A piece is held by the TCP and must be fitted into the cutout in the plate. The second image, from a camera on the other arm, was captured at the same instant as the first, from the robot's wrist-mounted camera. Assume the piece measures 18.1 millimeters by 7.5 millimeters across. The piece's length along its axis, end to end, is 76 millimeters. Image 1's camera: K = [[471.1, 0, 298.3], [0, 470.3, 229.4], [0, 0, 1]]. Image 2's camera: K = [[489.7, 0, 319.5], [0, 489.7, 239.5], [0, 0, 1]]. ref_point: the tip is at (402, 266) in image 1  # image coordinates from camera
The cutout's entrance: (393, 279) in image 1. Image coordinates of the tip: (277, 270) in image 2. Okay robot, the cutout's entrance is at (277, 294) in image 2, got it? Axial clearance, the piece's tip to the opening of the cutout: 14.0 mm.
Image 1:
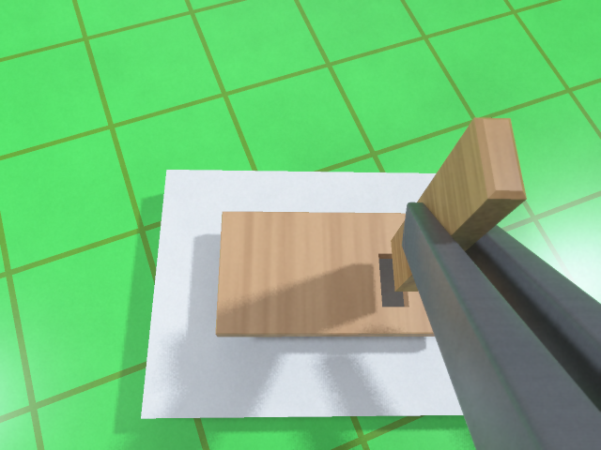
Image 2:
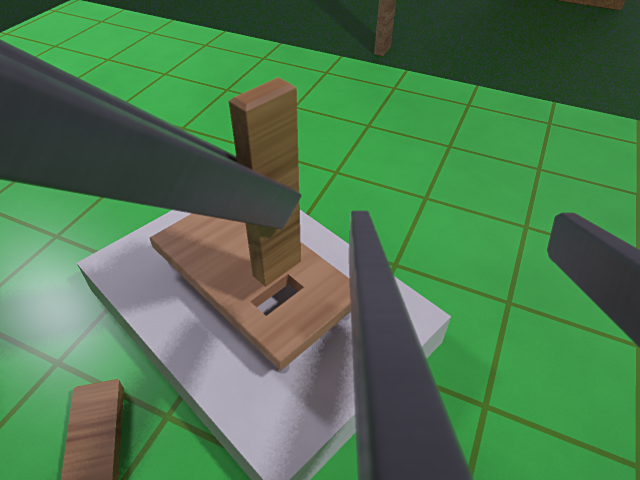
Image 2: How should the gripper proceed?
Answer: It's lined up and straight, so guide it straight in.
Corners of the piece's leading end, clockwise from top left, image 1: (393, 244), (408, 245), (412, 288), (397, 288)
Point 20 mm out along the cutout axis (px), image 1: (407, 263)
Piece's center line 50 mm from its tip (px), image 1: (454, 207)
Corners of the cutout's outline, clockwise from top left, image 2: (250, 301), (288, 273), (304, 287), (266, 316)
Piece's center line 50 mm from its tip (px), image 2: (269, 166)
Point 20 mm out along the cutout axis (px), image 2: (274, 261)
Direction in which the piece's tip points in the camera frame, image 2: [-0.01, 0.69, 0.72]
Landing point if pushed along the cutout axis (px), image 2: (279, 293)
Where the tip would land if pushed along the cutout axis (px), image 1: (393, 277)
